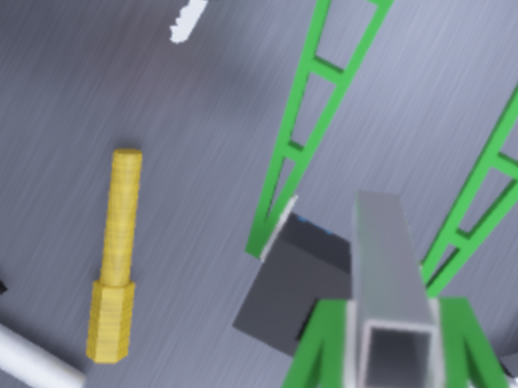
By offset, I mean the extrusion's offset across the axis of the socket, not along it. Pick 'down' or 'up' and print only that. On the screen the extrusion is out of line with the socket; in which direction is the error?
up
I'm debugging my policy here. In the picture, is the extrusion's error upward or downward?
Upward
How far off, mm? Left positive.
-12.5 mm
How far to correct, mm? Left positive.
12.5 mm
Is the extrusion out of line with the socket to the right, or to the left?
right
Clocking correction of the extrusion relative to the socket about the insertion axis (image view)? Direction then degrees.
CW 20.7 deg
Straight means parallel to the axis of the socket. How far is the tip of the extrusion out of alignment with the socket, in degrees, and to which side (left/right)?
2.7 degrees, left
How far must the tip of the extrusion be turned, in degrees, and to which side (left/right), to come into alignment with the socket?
2.7 degrees, right
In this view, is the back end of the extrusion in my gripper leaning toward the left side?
No
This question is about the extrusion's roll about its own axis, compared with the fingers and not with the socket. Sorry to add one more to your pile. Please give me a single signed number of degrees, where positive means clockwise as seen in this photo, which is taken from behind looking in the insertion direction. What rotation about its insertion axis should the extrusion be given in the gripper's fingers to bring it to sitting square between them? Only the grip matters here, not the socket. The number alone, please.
-7.6
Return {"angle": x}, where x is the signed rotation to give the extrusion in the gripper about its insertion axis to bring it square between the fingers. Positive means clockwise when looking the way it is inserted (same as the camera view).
{"angle": -7.6}
